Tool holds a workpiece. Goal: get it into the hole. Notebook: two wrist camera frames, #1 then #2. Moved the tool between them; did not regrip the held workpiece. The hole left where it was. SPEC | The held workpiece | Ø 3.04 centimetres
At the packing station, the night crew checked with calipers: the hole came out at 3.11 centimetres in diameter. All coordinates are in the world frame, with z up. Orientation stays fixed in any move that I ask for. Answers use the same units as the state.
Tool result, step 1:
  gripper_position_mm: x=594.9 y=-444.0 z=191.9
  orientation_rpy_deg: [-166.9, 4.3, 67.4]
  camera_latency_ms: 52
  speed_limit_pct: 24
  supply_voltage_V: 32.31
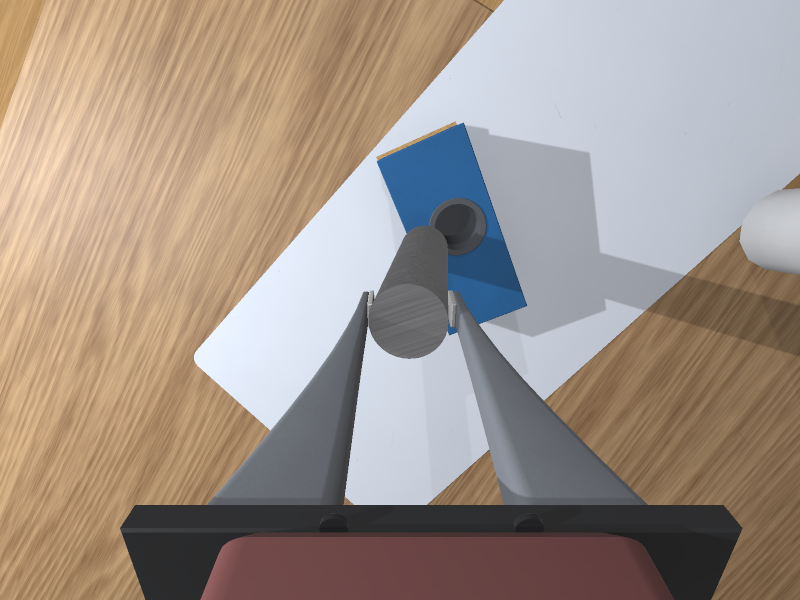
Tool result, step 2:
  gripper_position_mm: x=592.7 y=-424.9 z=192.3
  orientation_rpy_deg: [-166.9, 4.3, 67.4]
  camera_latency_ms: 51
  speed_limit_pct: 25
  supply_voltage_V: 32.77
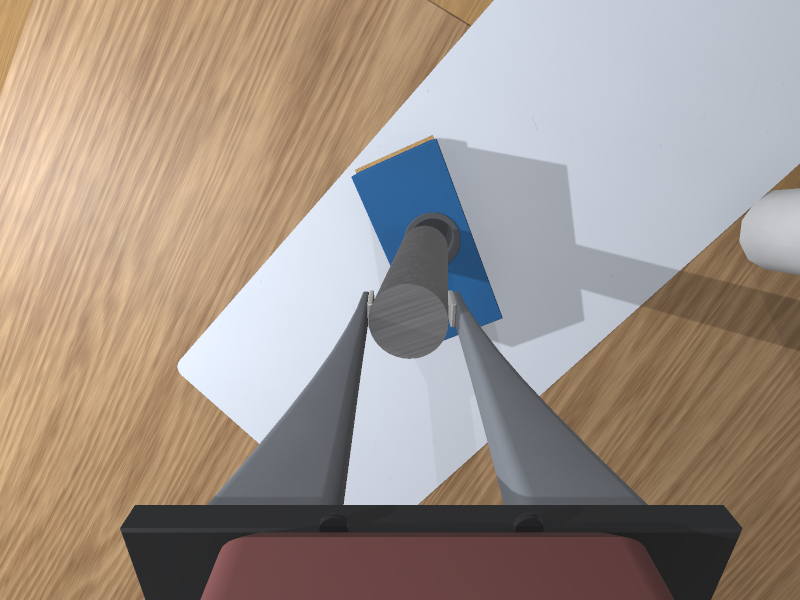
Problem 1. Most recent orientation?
[-166.9, 4.3, 67.4]
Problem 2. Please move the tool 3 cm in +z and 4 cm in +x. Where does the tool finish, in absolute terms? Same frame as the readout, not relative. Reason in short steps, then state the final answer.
Now at x=592.7 y=-424.9 z=192.3
Move by x=40.0 y=0.0 z=30.0
x: 592.7 + 40.0 = 632.7
y: -424.9 + 0.0 = -424.9
z: 192.3 + 30.0 = 222.3
Answer: x=632.7 y=-424.9 z=222.3
